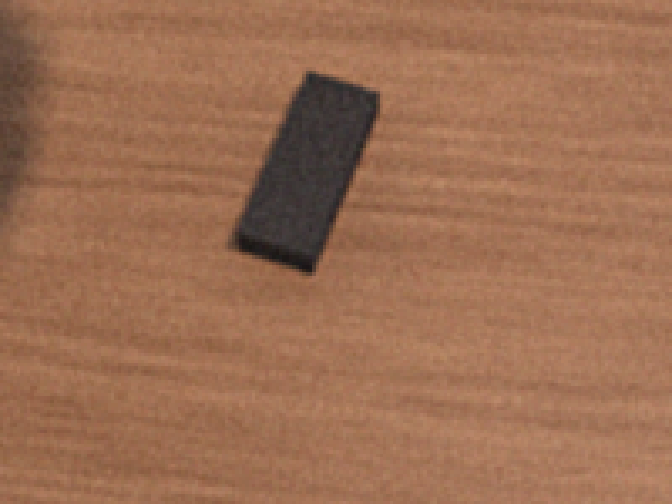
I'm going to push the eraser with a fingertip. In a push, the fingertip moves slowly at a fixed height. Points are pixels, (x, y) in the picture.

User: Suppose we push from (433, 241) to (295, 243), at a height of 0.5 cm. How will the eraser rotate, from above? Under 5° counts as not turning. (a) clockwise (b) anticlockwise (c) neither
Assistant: a
